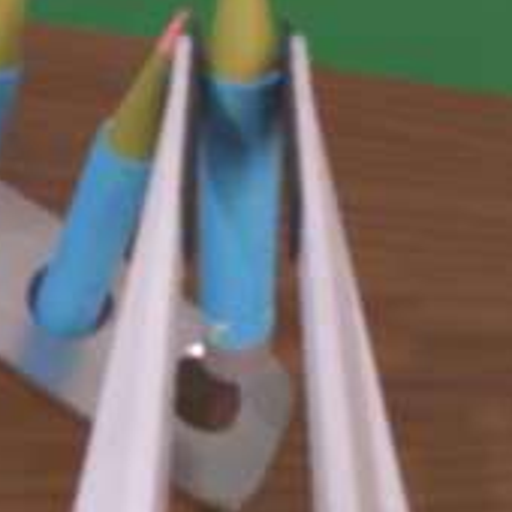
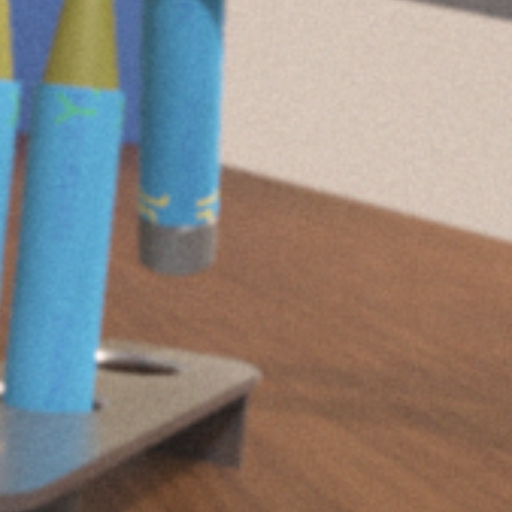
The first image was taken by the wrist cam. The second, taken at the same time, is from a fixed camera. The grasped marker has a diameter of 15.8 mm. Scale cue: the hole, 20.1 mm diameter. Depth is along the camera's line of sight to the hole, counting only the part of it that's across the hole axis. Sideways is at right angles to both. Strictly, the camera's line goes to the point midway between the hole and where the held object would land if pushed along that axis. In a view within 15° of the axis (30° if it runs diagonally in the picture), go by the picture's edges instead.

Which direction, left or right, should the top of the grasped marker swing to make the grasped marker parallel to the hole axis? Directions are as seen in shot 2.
Right
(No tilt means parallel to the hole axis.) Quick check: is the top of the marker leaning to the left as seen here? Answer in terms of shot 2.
Yes.
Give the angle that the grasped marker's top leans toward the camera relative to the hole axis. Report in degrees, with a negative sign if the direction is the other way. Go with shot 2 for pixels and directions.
19
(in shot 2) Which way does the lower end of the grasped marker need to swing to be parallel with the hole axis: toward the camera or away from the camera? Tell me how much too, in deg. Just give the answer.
19 degrees toward
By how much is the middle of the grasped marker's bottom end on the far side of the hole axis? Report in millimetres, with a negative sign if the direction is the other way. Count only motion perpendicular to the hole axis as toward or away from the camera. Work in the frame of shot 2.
0
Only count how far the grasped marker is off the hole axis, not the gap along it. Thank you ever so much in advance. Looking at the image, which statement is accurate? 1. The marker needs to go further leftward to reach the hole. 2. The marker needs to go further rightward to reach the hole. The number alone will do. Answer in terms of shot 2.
1
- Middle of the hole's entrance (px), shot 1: (205, 387)
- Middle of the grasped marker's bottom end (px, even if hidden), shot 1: (235, 355)
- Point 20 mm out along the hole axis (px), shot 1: (232, 336)
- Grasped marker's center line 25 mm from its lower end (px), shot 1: (237, 270)
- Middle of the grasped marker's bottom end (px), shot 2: (176, 260)
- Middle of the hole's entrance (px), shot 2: (133, 362)
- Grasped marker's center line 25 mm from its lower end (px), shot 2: (179, 145)
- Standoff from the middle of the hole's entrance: 22 mm
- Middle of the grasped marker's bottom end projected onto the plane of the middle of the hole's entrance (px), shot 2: (164, 365)
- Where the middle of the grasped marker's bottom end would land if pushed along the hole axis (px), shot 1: (204, 412)
